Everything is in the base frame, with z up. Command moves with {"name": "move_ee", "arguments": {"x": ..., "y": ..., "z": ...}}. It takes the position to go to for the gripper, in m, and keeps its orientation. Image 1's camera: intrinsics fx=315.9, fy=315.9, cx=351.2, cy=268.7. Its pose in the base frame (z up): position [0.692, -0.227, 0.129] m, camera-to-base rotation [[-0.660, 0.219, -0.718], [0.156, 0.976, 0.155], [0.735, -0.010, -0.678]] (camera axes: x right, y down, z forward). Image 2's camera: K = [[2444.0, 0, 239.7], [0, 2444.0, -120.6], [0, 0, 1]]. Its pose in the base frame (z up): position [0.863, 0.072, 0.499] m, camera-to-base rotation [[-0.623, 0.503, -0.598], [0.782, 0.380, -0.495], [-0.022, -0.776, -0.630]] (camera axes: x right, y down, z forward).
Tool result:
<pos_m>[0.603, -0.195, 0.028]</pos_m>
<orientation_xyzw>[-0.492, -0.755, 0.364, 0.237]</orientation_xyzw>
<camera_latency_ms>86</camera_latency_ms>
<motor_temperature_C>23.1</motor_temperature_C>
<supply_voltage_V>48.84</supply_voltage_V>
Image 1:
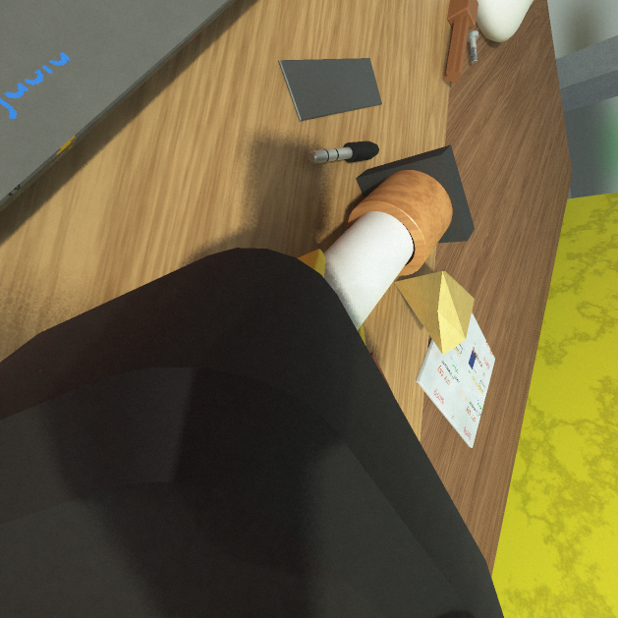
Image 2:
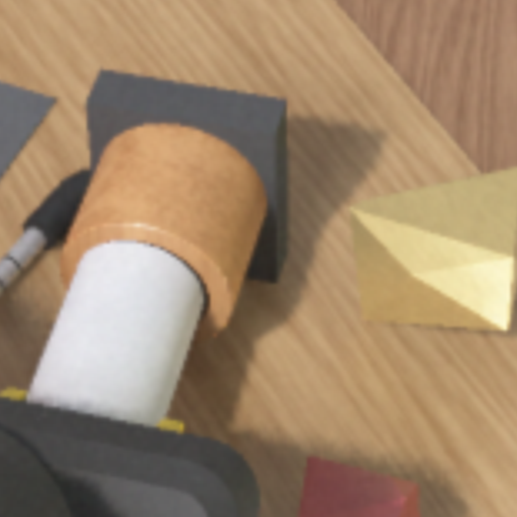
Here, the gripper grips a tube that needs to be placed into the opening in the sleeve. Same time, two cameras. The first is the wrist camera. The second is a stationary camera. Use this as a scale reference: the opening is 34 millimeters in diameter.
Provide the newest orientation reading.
[-0.492, -0.755, 0.364, 0.237]
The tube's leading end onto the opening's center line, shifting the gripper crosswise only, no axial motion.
{"name": "move_ee", "arguments": {"x": 0.603, "y": -0.194, "z": 0.028}}
